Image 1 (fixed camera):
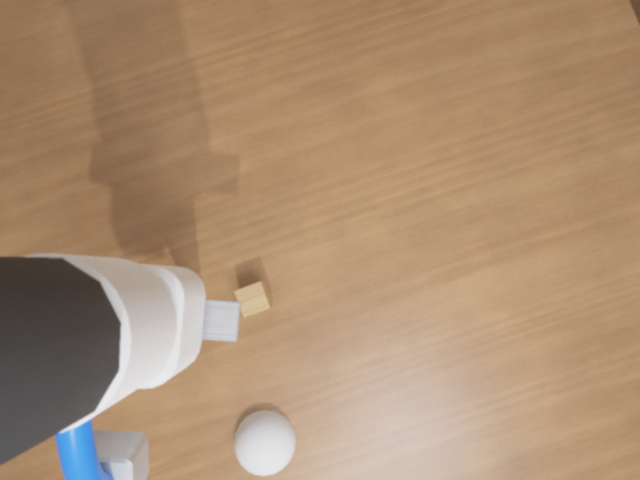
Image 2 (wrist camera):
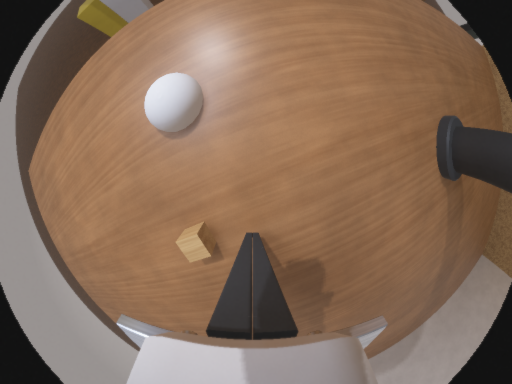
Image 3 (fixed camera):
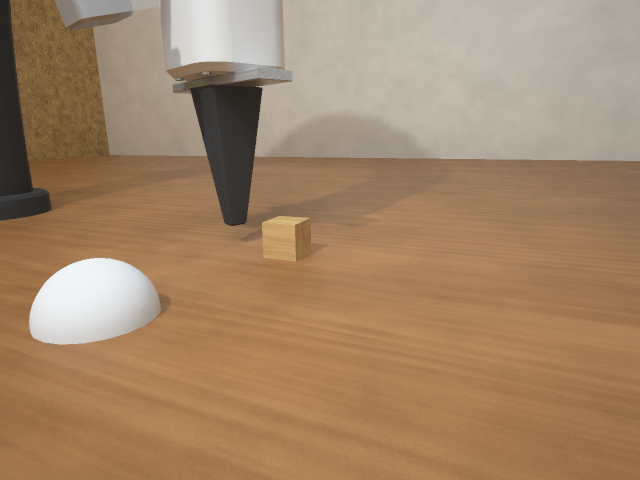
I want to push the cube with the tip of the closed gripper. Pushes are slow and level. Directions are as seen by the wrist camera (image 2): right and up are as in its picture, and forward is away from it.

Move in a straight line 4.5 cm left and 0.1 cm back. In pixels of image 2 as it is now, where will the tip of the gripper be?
[196, 236]

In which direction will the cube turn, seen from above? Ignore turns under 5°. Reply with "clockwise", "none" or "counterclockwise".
counterclockwise
